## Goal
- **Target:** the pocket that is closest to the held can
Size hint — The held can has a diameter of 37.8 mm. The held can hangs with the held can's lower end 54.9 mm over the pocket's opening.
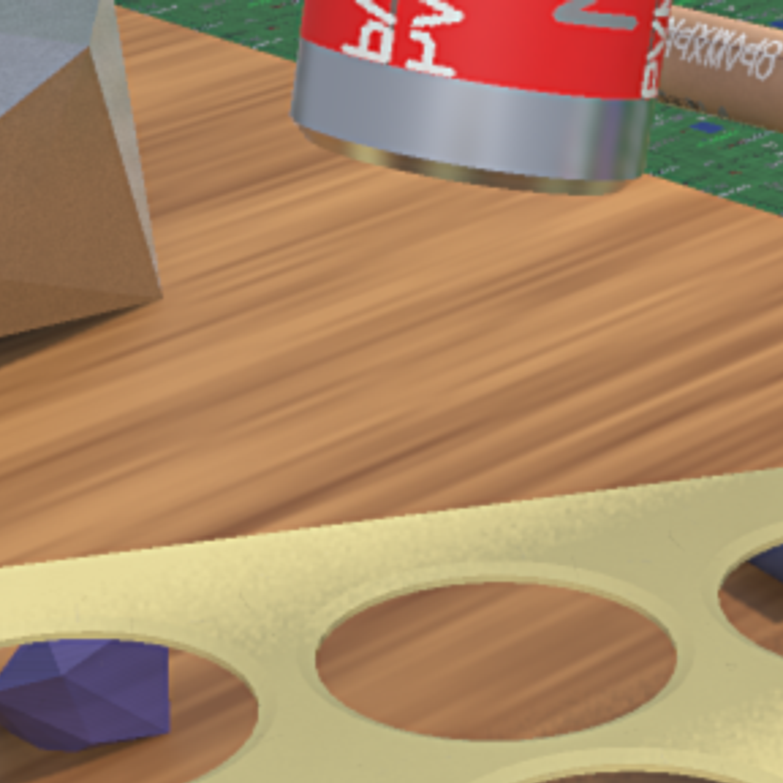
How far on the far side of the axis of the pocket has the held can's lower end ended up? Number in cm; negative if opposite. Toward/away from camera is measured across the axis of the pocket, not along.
0.7
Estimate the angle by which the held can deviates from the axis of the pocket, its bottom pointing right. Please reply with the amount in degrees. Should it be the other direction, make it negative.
-9
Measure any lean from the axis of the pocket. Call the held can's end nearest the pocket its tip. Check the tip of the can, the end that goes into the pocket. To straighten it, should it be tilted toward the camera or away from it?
Away from it
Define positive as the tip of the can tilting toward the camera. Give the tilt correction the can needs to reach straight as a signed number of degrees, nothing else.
-12
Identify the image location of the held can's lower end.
[465, 161]
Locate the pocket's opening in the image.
[497, 647]
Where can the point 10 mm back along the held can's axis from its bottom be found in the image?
[479, 68]
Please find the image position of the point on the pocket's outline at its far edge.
[495, 568]
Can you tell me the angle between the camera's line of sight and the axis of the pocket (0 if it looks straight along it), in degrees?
63 degrees
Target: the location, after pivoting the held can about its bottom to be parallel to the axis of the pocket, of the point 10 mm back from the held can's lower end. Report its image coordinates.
[464, 71]
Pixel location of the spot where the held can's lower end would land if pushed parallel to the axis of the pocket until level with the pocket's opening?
[471, 620]
